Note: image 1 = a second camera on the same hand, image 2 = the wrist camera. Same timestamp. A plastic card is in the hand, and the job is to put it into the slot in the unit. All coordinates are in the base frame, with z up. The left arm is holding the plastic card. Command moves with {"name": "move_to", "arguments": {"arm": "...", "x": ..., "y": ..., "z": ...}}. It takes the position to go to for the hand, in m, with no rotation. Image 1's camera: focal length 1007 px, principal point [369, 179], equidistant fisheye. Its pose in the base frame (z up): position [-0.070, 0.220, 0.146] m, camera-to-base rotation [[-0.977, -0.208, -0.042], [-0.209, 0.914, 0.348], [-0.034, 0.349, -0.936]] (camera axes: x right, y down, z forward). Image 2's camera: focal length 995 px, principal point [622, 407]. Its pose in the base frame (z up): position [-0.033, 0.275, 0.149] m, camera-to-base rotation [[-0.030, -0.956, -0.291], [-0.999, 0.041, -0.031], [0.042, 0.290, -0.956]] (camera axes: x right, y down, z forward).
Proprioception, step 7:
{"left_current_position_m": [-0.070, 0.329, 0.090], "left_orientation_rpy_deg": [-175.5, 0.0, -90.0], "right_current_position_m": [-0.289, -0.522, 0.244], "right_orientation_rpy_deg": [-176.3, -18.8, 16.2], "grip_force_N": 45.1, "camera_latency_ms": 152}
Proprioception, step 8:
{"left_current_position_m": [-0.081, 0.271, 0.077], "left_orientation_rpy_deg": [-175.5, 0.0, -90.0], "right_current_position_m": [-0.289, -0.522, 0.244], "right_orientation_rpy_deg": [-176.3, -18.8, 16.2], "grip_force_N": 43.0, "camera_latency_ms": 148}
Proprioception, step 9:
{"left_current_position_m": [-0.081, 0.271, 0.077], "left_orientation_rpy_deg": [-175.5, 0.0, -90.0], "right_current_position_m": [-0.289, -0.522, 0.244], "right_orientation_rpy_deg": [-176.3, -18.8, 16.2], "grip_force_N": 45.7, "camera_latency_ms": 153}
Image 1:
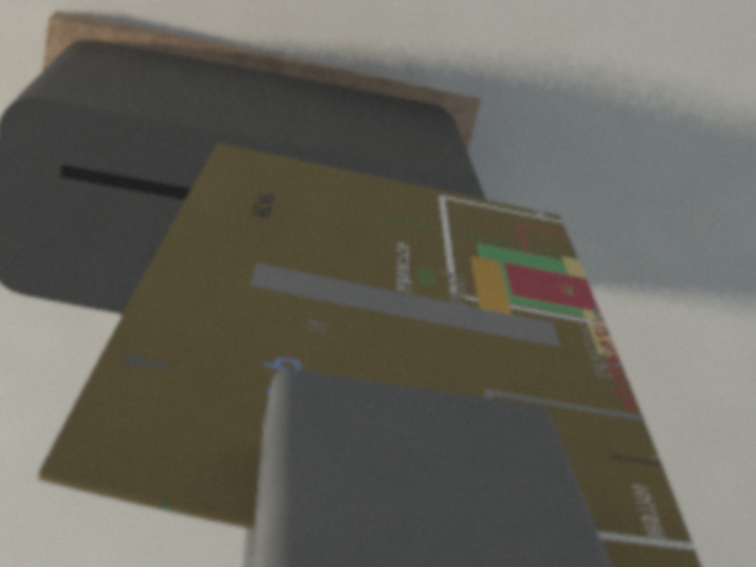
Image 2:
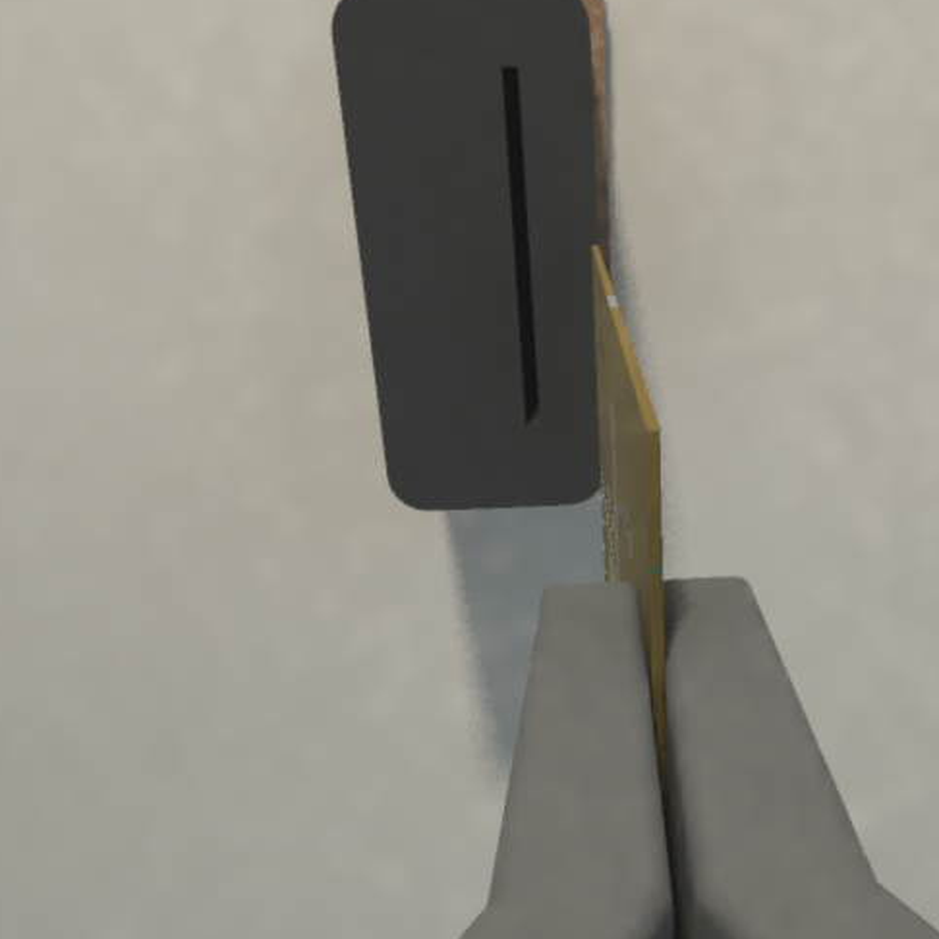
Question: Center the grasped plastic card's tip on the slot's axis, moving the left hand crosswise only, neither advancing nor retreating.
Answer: {"name": "move_to", "arguments": {"arm": "left", "x": -0.057, "y": 0.282, "z": 0.079}}
